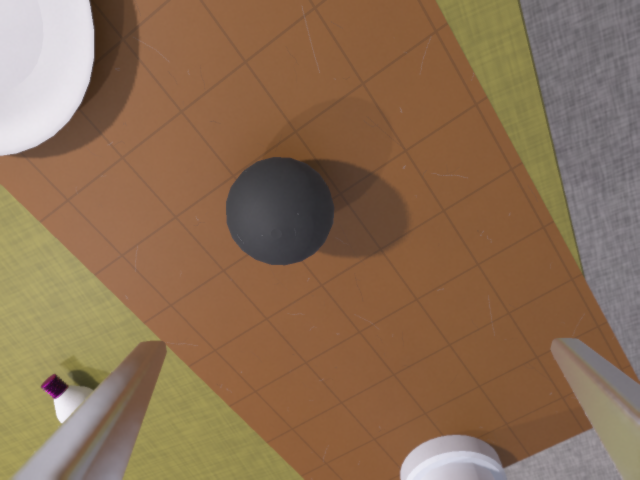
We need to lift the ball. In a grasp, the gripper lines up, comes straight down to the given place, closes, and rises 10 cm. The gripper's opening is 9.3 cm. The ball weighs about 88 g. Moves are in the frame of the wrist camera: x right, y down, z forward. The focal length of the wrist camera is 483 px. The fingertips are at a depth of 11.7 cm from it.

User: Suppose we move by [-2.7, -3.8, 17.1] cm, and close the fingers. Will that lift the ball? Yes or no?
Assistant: Yes

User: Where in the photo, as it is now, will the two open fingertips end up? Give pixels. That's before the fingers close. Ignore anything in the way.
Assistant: [212, 219] and [368, 219]

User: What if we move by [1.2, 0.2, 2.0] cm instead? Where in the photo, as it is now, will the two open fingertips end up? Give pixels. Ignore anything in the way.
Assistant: [233, 338] and [560, 335]

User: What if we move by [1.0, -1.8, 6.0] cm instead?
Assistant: [244, 262] and [499, 260]

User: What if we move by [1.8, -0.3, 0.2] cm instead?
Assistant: [243, 335] and [623, 333]

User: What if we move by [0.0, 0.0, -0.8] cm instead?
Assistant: [154, 355] and [568, 352]

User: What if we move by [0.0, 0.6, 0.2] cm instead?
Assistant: [168, 371] and [548, 368]

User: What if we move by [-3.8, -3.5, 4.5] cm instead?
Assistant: [95, 213] and [373, 212]

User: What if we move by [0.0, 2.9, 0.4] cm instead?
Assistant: [171, 460] and [543, 457]

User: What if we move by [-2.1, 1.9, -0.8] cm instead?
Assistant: [62, 438] and [475, 434]
